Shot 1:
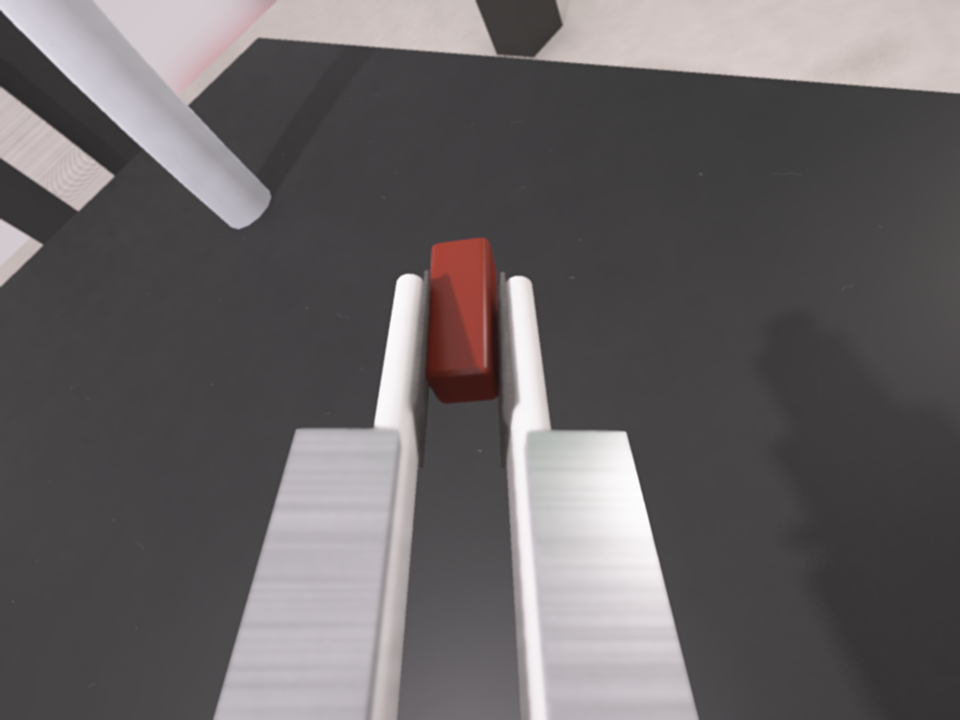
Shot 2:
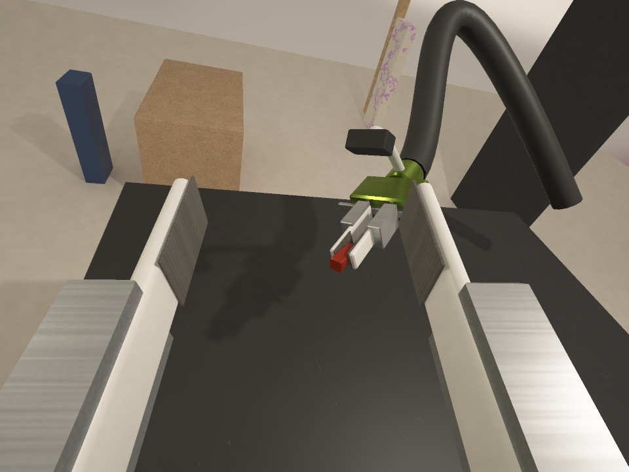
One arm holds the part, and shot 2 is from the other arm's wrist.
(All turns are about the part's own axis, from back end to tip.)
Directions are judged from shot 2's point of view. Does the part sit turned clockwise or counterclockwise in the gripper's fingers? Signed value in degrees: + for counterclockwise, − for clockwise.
-12
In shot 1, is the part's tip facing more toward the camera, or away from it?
away
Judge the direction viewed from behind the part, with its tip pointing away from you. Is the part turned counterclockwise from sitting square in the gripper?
yes
